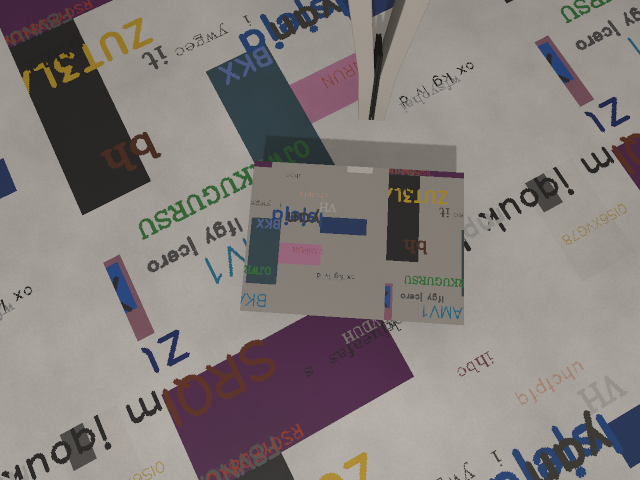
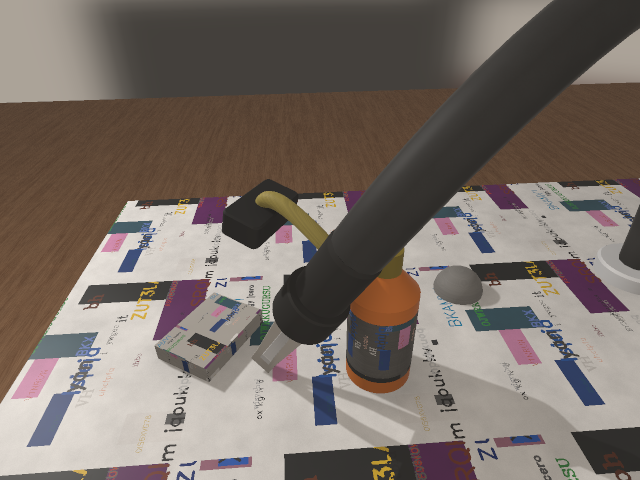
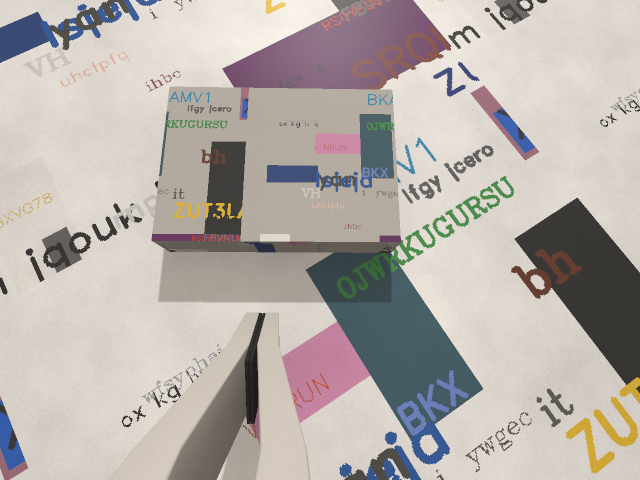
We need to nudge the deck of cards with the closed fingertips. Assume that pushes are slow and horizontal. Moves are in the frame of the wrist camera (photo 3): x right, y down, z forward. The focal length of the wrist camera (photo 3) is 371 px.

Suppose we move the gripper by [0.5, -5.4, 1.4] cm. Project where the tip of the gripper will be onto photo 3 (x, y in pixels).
[279, 204]

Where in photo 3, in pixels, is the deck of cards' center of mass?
[281, 170]

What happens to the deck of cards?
It slides along with almost no turn.

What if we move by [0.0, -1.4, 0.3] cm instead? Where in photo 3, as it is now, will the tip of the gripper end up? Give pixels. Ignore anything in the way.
[264, 302]
